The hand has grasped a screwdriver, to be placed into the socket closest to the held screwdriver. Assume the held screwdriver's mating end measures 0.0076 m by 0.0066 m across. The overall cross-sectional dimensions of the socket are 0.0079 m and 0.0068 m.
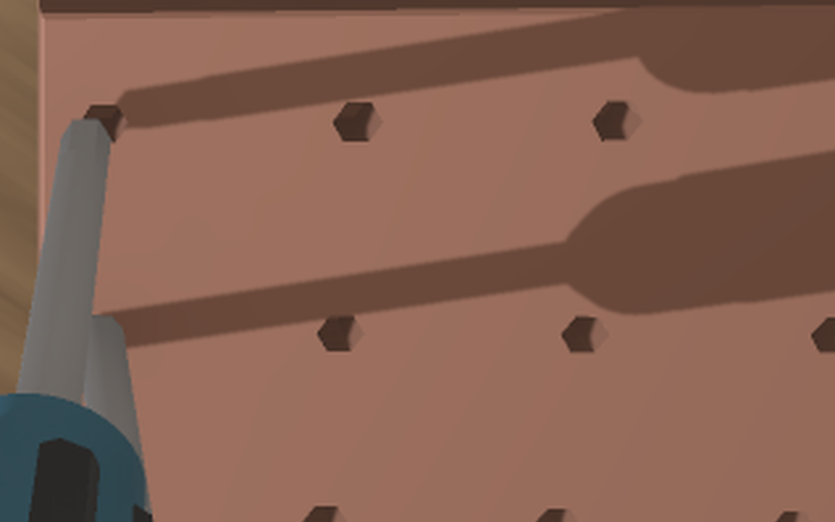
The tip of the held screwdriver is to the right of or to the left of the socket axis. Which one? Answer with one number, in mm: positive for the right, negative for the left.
-2.9
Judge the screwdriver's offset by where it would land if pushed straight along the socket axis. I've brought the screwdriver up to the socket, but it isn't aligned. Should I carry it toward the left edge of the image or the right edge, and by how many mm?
The right edge, 2.9 mm
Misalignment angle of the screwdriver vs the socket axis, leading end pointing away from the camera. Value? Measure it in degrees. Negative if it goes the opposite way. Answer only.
-3.4
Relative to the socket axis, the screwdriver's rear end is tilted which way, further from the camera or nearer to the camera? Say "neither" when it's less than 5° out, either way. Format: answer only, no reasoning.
neither
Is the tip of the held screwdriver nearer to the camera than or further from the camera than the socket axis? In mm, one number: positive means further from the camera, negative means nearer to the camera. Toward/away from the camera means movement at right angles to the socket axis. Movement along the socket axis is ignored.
-1.3
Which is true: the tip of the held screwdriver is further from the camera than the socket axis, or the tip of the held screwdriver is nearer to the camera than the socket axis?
Nearer
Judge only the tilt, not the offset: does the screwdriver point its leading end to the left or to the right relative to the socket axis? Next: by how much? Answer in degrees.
Right, 8.5°
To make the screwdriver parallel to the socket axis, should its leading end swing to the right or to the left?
Left
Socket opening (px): (103, 124)
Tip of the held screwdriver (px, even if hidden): (86, 136)
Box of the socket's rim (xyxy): [80, 104, 127, 143]
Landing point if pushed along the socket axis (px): (83, 119)
